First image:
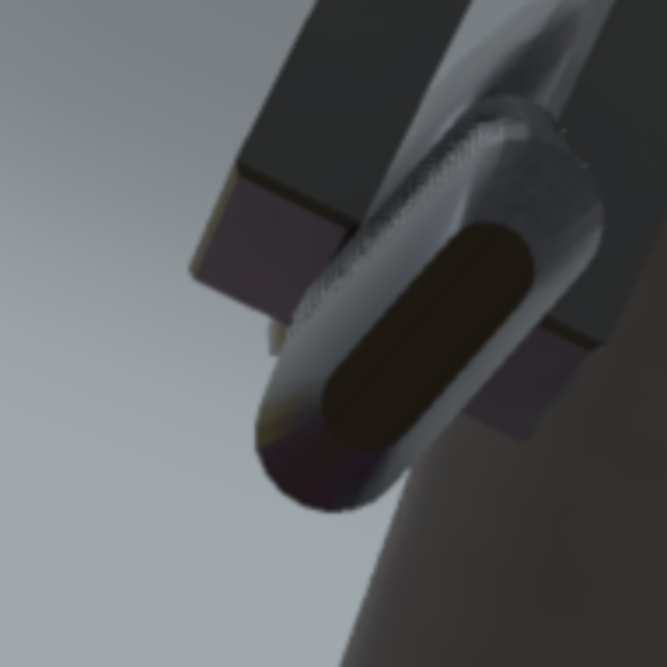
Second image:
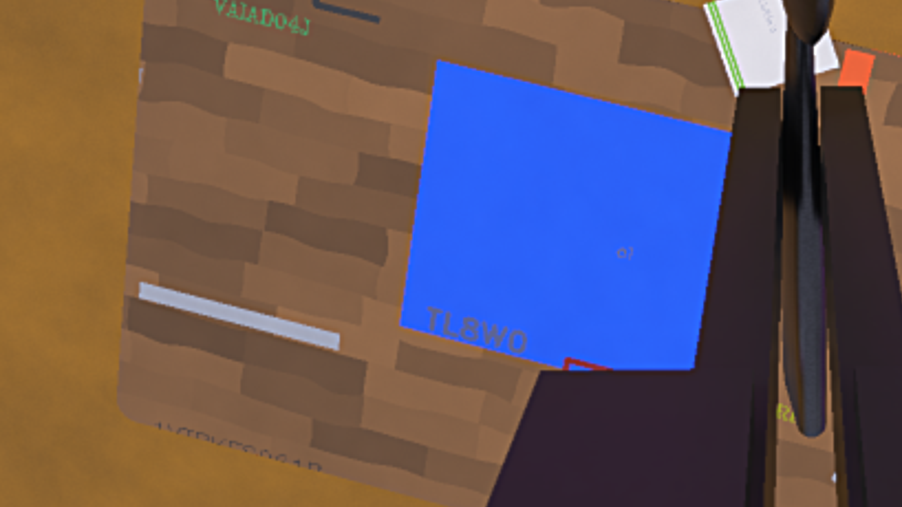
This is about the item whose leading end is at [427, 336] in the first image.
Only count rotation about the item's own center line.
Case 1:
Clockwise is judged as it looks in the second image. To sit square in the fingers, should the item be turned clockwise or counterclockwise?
clockwise

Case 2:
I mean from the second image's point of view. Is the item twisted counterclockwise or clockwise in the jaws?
counterclockwise

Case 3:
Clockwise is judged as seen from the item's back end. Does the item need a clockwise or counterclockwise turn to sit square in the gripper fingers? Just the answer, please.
clockwise
